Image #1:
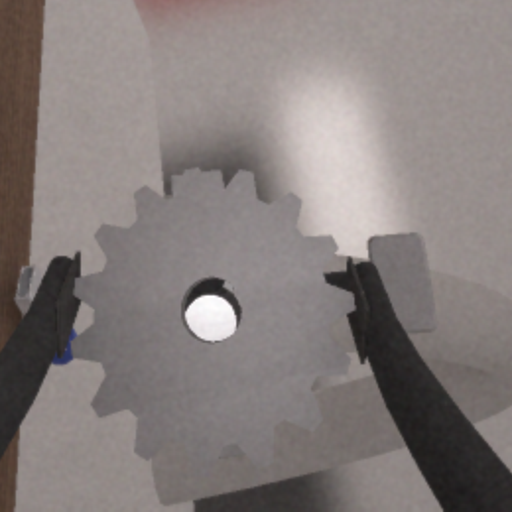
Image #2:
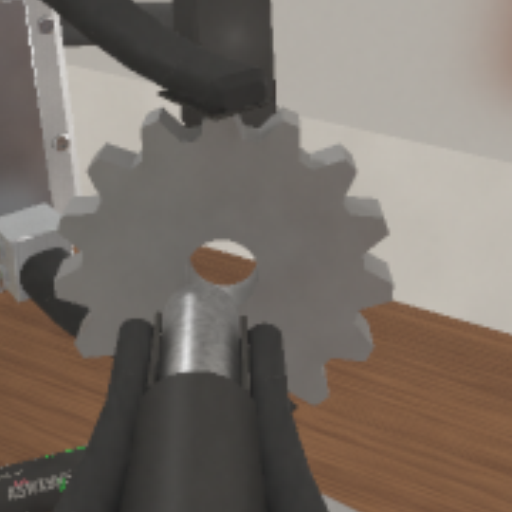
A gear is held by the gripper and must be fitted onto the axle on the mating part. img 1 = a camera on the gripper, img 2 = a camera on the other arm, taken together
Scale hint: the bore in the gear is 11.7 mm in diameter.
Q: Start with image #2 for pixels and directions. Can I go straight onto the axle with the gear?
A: No. Swing the gear's back end 2° to the left and 3° toward the viewer, pivoting on its leading end. Shift the gear 3.1 mm to the left and 1.1 mm away from the viewer. Then push it straight on.
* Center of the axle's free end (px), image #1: [209, 323]
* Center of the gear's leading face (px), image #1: [213, 309]
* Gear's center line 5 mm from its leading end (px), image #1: [212, 309]
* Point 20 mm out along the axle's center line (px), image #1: [209, 329]
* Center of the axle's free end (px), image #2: [201, 317]
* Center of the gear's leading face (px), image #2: [222, 274]
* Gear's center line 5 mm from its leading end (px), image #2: [223, 261]
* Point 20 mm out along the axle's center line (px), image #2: [203, 253]
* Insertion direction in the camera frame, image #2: [-0.01, 0.25, -0.97]
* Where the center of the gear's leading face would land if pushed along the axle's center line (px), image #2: [222, 311]
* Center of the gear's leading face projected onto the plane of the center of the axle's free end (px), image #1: [213, 307]
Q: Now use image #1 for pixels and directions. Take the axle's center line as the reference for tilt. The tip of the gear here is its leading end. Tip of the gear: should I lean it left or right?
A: Left.
